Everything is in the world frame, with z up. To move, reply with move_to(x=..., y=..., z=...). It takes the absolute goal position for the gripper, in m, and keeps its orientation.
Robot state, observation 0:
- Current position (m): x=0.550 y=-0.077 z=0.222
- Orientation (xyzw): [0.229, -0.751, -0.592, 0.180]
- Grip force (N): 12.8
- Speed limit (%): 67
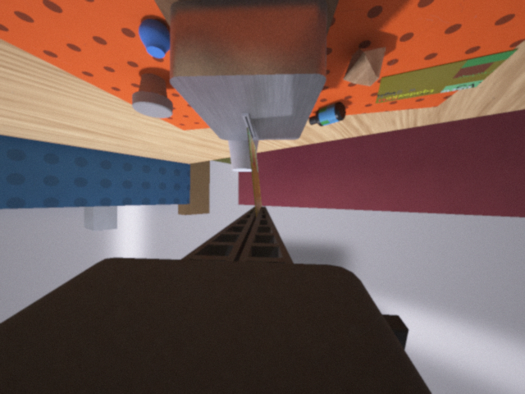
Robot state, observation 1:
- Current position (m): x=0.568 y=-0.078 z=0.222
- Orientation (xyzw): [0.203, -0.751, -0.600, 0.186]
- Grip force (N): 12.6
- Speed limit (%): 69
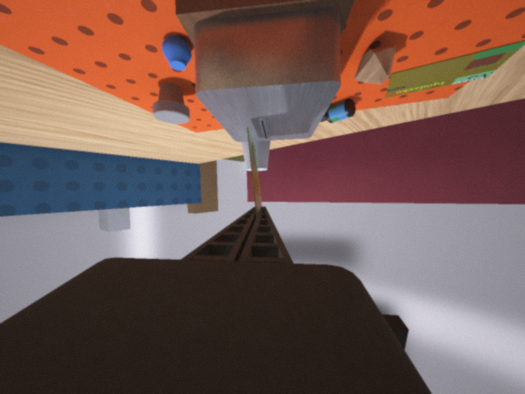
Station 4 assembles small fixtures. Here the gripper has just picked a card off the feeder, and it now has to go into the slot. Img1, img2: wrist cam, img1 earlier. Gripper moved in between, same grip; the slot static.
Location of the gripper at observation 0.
x=0.550 y=-0.077 z=0.222
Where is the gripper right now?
x=0.568 y=-0.078 z=0.222
